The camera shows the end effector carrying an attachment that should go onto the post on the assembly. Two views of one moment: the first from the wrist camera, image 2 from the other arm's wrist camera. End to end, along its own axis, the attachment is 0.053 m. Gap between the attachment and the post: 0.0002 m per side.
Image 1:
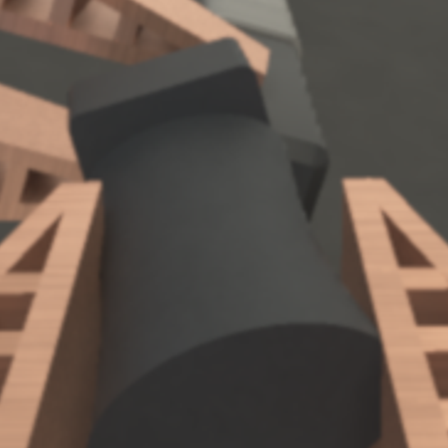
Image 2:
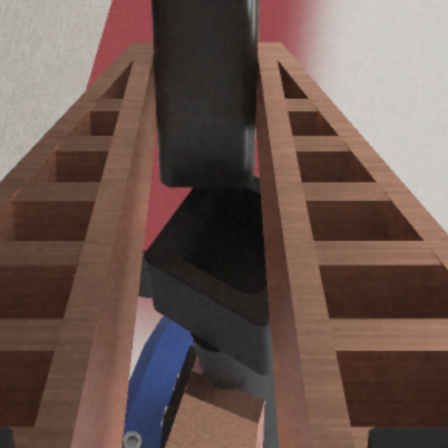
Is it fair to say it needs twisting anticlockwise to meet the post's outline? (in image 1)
No
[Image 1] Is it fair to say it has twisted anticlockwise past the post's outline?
Yes
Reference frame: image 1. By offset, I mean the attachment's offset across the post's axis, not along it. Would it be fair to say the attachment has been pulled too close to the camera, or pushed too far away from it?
pulled
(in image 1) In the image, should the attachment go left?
No
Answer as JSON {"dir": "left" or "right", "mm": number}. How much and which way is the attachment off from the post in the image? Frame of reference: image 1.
{"dir": "left", "mm": 9.2}
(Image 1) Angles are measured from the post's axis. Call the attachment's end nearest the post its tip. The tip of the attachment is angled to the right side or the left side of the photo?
It is angled to the left side.
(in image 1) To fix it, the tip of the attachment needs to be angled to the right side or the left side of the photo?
It needs to be angled to the right side.
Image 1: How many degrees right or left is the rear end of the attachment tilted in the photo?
6.0° right.
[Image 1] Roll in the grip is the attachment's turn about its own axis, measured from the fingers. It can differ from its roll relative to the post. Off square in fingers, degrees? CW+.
-14.2°
